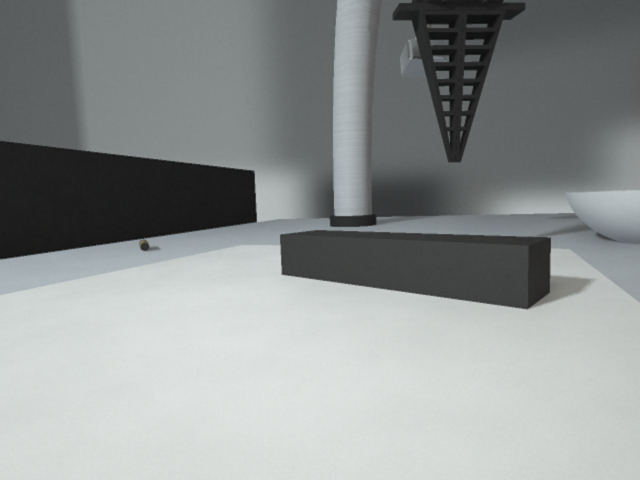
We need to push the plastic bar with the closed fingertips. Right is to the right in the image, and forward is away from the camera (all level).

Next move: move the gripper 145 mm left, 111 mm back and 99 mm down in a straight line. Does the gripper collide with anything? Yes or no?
Yes
